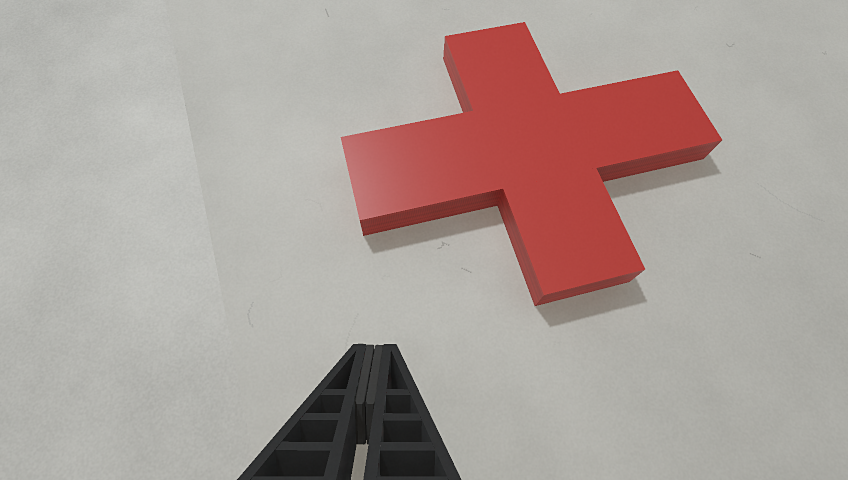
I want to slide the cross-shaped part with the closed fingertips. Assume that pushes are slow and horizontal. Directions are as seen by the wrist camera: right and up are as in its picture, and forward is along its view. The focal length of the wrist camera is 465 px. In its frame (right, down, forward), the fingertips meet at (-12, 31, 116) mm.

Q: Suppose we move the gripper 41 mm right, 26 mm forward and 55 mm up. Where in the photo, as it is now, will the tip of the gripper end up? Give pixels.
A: (518, 160)

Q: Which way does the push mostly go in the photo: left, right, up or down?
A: up

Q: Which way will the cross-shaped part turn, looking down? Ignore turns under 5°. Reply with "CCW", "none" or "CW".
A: none
